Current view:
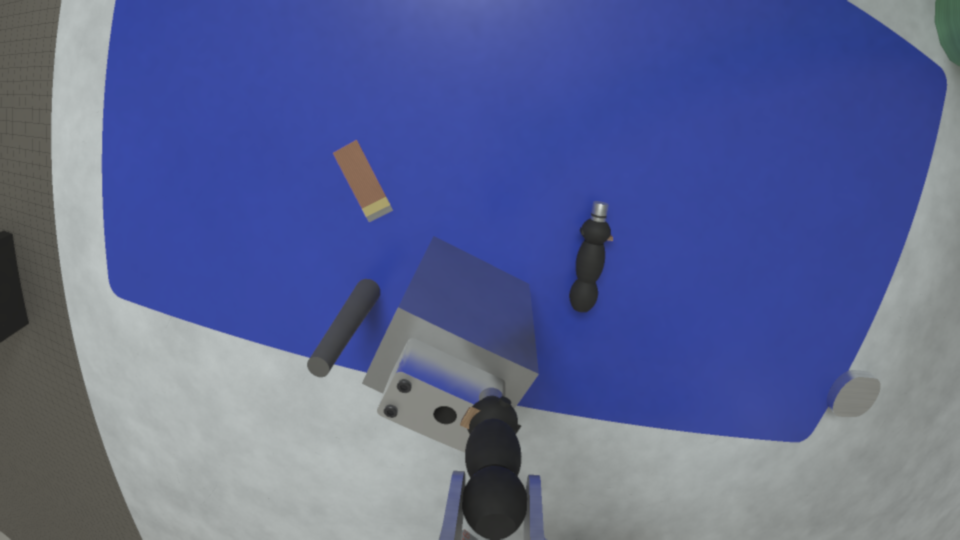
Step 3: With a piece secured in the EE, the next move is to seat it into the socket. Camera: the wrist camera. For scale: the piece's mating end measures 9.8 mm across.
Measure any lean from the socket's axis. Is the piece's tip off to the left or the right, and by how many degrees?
The left, 2°

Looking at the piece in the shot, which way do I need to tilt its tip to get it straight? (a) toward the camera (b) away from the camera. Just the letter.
a

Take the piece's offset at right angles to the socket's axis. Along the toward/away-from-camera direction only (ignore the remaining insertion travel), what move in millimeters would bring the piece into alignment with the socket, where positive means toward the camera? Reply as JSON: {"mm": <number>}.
{"mm": -13}

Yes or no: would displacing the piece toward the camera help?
No

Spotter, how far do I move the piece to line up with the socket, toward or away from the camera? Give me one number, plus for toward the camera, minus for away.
-13 mm

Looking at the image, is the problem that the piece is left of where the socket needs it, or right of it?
It's right of it.

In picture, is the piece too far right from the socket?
Yes

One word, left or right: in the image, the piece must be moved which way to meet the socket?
left
